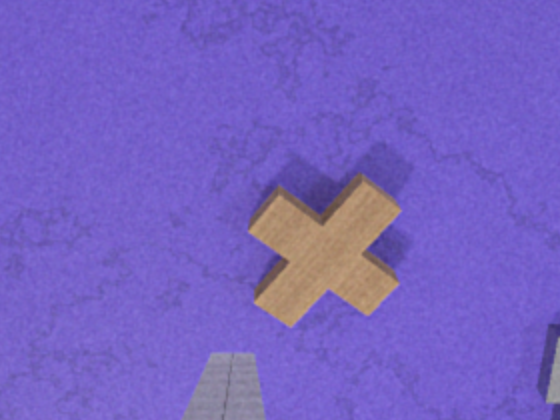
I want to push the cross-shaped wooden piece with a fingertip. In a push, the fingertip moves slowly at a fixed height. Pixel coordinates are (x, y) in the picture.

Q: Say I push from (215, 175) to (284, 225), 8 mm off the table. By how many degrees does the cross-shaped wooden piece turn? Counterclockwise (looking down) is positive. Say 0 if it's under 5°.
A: 0

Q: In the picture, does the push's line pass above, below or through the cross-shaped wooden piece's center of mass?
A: Through it

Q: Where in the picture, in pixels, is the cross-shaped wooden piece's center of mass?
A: (324, 251)

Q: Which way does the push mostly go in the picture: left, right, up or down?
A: right
